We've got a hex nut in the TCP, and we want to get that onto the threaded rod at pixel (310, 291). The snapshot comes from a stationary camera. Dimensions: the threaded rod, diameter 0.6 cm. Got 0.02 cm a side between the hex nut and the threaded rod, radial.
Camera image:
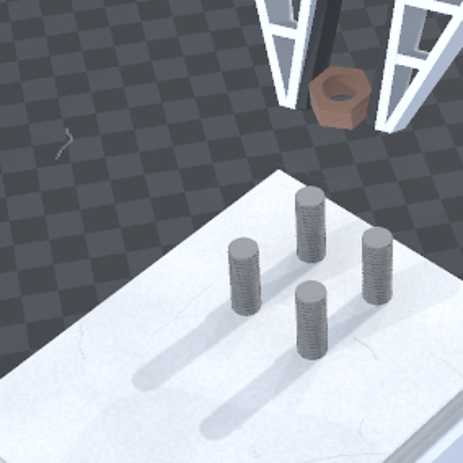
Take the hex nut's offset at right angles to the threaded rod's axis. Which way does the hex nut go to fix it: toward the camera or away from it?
Away from the camera, 1.4 mm.

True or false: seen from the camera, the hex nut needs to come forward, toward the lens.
False

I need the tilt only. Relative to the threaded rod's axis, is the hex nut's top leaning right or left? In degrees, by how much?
Left, 2°

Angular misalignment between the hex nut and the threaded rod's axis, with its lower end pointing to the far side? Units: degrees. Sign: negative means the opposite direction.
6

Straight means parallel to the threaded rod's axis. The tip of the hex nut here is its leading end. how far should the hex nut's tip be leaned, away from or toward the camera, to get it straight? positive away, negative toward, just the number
-6°
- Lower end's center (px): x=342, y=108
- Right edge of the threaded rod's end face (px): x=326, y=290
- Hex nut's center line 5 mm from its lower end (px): x=340, y=88
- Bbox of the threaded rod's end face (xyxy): [295, 279, 326, 302]
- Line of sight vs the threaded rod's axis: 44°
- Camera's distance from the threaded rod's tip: 38.9 cm
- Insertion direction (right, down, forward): [0.02, 0.77, 0.64]
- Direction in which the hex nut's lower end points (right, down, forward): [0.06, 0.70, 0.71]
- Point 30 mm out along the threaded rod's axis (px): x=307, y=171
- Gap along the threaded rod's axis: 45.9 mm
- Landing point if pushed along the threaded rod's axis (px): x=344, y=295
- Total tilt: 6°
